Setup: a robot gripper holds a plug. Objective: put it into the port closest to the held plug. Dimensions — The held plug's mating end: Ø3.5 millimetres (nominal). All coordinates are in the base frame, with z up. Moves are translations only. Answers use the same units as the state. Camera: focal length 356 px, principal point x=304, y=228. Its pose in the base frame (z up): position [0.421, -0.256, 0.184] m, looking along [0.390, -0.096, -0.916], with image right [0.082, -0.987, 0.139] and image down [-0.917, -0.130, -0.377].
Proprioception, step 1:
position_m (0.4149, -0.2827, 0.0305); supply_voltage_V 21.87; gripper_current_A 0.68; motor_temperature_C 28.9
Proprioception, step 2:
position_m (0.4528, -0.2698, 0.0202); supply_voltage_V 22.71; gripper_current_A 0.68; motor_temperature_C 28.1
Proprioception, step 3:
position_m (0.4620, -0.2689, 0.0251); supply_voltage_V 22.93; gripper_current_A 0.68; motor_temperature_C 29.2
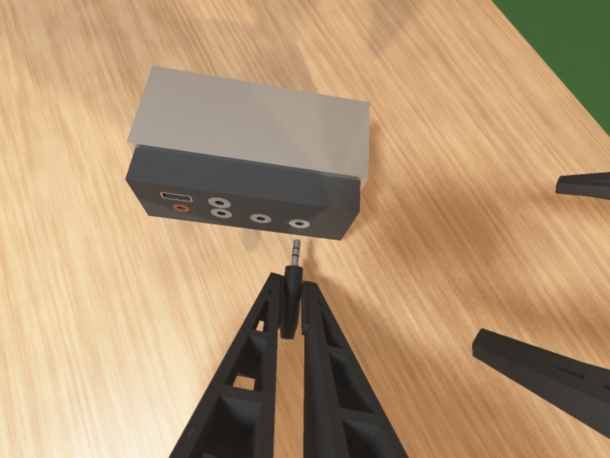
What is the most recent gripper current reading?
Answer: 0.68 A

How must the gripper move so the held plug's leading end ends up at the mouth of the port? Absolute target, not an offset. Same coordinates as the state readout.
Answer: (0.4708, -0.2693, 0.0246)
